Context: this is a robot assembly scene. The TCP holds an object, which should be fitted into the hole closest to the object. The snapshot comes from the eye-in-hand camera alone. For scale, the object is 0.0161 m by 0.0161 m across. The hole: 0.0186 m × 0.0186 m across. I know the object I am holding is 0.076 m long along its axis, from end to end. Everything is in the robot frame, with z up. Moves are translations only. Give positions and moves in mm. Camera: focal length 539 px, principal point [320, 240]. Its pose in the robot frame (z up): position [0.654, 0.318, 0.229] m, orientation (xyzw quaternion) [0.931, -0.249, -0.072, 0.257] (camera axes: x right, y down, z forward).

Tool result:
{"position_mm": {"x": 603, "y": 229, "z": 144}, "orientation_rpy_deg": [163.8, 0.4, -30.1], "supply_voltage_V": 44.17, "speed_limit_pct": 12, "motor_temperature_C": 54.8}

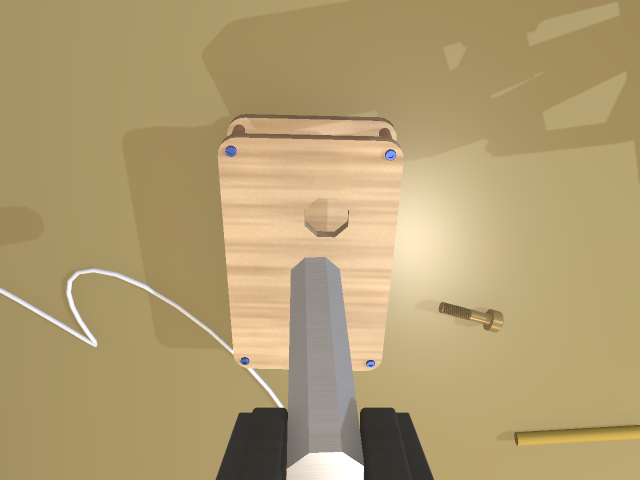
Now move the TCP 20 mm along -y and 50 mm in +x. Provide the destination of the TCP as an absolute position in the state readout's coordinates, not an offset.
{"x": 653, "y": 209, "z": 144}

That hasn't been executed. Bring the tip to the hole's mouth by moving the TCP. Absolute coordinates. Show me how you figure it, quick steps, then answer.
Now at {"x": 603, "y": 229, "z": 144}
Move by {"x": 0, "y": -7, "z": -52}
x: 603 + 0 = 603
y: 229 - 7 = 222
z: 144 - 52 = 92
=> {"x": 603, "y": 222, "z": 92}
